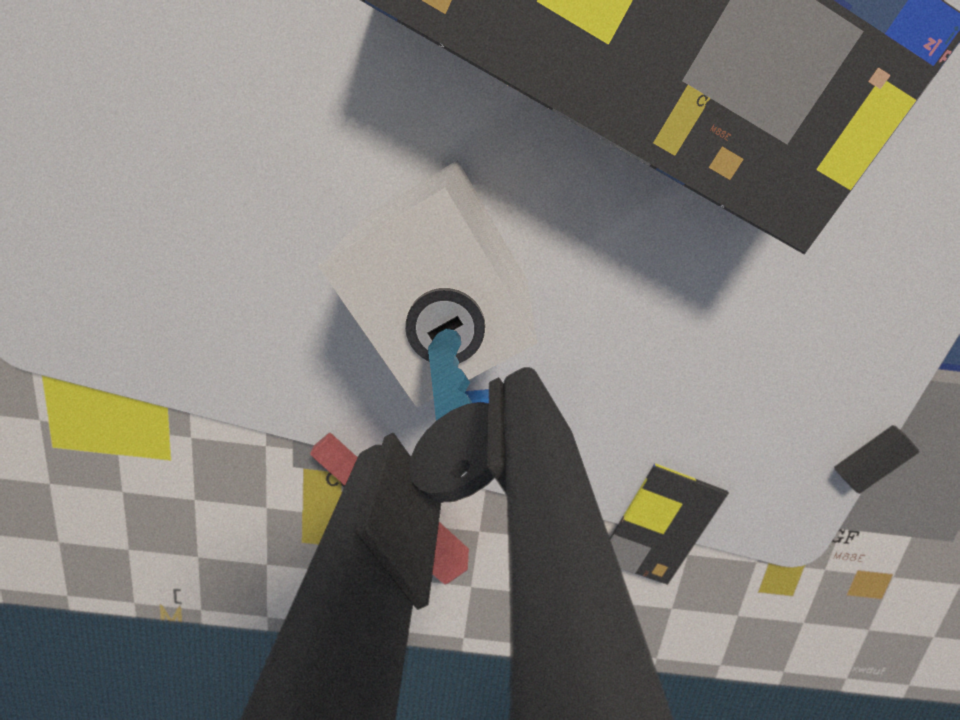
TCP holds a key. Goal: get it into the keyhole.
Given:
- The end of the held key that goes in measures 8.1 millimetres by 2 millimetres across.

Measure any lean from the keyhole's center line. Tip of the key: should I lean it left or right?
Right.
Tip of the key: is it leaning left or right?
Left.
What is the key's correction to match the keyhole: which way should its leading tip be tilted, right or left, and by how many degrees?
Right, 10 degrees
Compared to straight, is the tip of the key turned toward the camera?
Yes
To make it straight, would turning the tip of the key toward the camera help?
No
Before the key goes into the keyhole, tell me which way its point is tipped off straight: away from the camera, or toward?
Toward
